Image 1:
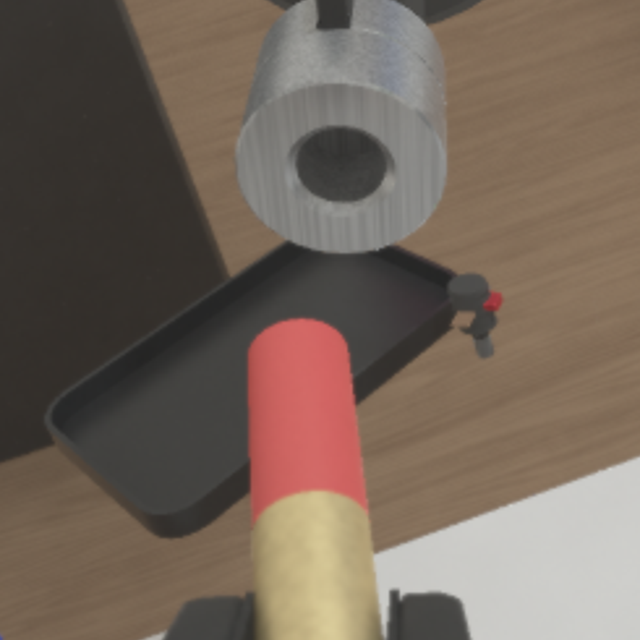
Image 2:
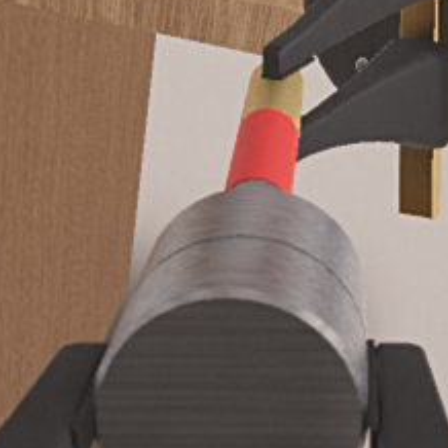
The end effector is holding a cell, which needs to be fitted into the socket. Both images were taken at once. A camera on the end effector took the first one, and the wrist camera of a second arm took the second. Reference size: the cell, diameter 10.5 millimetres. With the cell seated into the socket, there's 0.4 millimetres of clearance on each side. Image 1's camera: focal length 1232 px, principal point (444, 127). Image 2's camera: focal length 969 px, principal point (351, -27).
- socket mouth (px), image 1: (340, 172)
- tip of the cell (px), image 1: (297, 354)
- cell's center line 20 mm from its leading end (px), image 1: (309, 504)
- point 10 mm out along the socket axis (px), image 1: (334, 220)
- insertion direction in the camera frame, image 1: [-0.01, -0.54, 0.84]
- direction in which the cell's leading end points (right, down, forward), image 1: [-0.15, -0.53, 0.83]
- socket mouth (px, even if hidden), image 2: (254, 290)
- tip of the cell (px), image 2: (255, 208)
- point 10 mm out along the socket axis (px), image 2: (262, 251)
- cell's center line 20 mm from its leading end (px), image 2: (266, 143)
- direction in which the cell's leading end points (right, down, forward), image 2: [0.00, 0.32, -0.95]
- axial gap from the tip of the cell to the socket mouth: 29.5 mm
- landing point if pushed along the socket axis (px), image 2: (231, 311)
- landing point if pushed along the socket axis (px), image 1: (319, 190)
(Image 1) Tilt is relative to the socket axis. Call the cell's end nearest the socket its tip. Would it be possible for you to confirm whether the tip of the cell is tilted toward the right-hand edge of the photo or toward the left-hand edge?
It is tilted toward the left-hand edge.
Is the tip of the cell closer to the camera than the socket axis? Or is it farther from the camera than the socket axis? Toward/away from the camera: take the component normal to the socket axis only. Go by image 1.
farther
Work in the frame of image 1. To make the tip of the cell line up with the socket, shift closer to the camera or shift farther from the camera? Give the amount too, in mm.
3.2 mm closer
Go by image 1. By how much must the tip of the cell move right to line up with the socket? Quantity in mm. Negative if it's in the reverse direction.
2.2
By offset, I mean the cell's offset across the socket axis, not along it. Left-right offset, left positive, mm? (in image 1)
2.2 mm
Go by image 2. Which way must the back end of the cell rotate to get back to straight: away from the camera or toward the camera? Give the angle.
Away from the camera, 8°
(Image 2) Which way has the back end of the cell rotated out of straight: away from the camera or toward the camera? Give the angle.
Toward the camera, 8°
